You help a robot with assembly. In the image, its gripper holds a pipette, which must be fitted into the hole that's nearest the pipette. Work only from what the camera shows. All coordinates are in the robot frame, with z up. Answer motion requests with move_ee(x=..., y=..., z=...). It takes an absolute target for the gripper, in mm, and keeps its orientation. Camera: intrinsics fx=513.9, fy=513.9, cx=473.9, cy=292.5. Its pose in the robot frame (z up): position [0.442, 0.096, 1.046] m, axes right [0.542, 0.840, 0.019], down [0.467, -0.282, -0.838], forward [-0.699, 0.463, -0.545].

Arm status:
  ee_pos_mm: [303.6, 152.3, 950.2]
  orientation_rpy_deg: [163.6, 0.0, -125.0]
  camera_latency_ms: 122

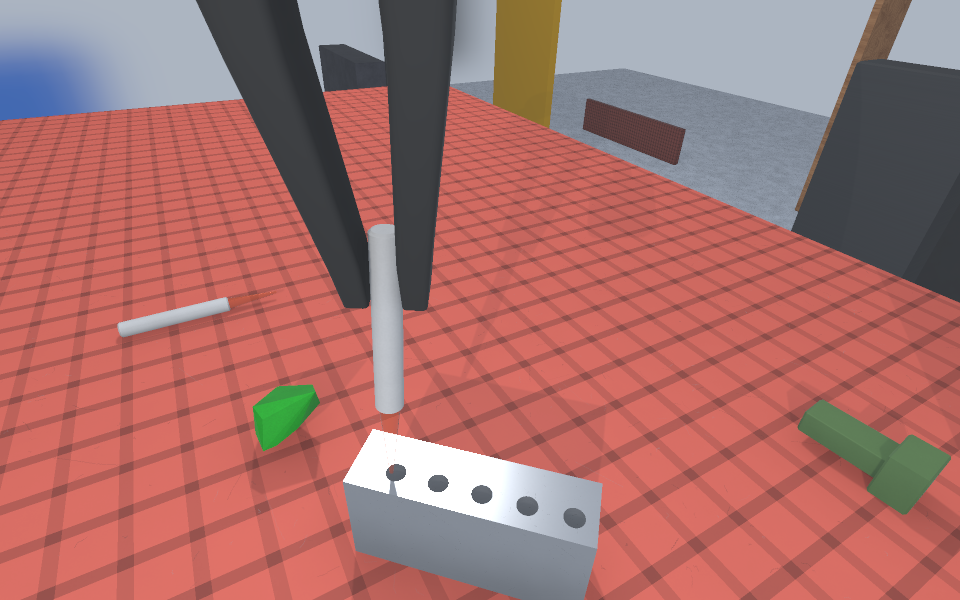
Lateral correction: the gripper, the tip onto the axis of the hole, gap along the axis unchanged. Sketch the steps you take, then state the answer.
Now at [303.6, 152.3, 950.2]
Move by [0.0, 2.0, 0.0]
x: 303.6 + 0.0 = 303.6
y: 152.3 + 2.0 = 154.3
z: 950.2 + 0.0 = 950.2
Final answer: move_ee(x=303.6, y=154.3, z=950.2)
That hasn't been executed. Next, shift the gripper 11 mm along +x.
move_ee(x=314.6, y=152.3, z=950.2)
